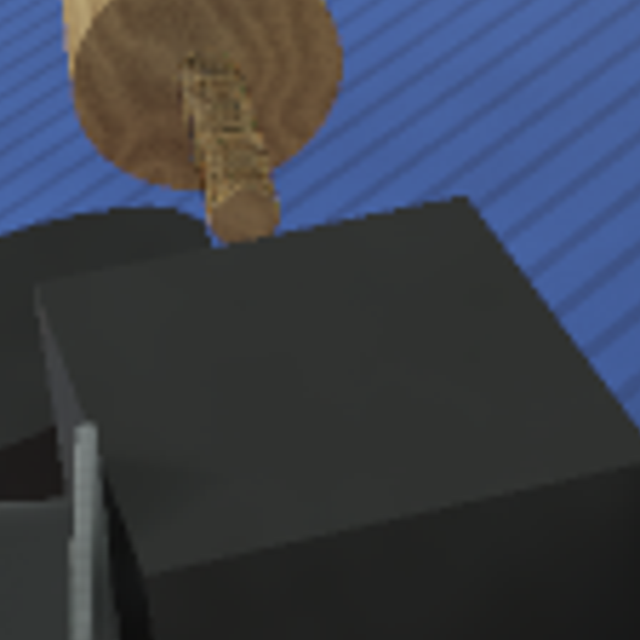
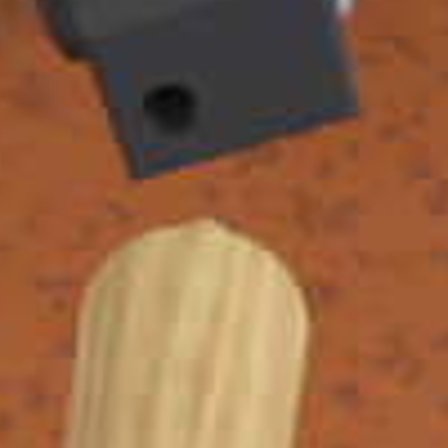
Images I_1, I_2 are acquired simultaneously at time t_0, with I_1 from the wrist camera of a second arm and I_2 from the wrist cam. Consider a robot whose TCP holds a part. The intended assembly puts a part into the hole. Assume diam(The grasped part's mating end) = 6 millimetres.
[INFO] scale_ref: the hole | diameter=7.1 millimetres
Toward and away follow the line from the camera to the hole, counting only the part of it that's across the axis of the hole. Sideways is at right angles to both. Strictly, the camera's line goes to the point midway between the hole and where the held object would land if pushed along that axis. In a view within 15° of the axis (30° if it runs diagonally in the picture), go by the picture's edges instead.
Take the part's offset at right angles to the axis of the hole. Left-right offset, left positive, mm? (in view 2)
-1.7 mm
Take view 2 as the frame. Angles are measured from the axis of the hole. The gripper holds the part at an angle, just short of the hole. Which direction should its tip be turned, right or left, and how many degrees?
Left, 7.1 degrees
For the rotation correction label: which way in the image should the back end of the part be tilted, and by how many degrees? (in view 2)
Right, 7.1°
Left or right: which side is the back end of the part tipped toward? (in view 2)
Left
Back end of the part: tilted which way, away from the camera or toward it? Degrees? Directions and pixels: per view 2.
Toward the camera, 9.0°
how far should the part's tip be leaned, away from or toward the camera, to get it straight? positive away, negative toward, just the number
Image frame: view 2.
-9.0°
